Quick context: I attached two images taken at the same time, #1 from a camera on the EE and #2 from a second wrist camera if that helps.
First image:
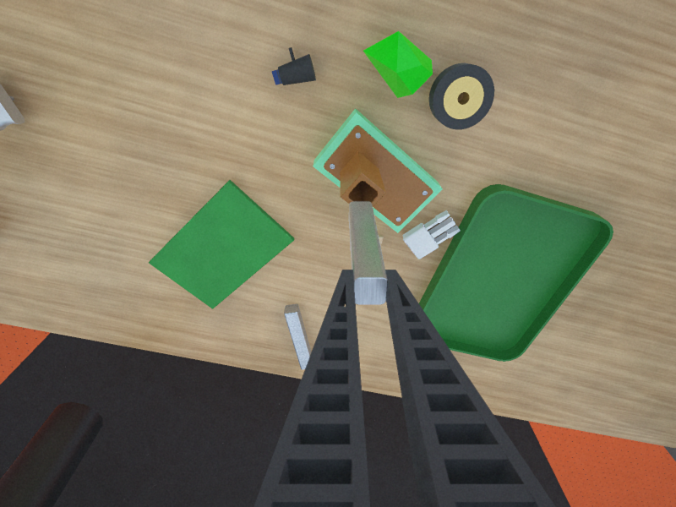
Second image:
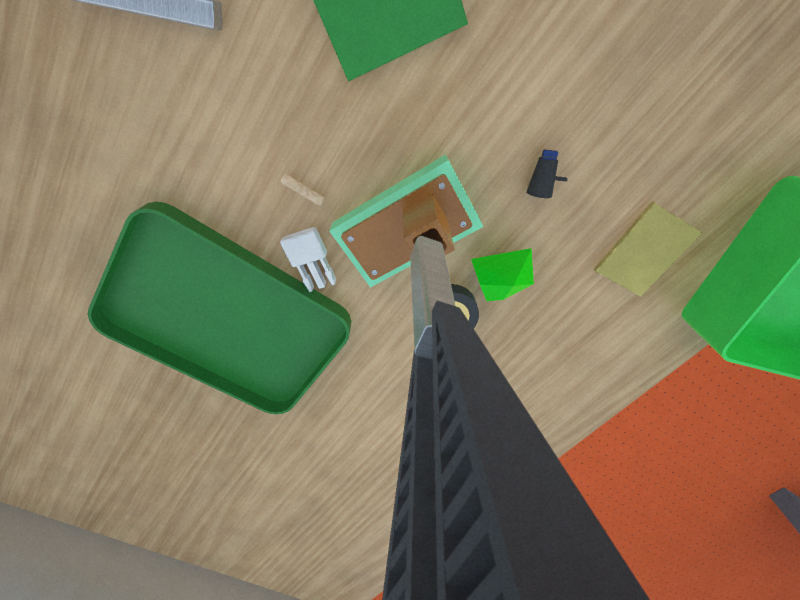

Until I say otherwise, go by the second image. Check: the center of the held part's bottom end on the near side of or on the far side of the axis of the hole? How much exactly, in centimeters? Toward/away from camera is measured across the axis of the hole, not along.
0.4 cm to the near side
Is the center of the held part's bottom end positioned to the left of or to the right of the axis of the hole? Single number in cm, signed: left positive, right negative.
0.2
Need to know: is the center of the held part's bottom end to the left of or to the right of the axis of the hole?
Left
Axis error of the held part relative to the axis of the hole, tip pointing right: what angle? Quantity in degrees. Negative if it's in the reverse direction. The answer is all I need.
0
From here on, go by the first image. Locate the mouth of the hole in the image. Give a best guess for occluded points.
[363, 195]
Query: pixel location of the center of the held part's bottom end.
[360, 212]
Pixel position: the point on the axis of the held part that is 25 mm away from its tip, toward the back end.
[362, 230]
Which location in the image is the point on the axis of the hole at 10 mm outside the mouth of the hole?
[364, 201]
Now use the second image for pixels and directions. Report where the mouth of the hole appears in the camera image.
[429, 244]
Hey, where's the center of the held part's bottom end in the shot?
[426, 250]
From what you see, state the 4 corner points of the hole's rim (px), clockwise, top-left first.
[411, 240], [435, 226], [447, 248], [424, 261]
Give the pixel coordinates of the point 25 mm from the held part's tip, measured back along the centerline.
[429, 273]
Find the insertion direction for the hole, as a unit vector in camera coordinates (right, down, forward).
[0.00, -0.51, 0.86]
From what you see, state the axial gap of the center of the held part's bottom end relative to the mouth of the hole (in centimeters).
1.7
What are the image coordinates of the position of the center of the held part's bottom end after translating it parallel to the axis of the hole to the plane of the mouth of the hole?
[424, 237]
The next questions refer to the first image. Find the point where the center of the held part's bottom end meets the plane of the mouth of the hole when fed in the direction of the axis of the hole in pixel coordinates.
[358, 201]
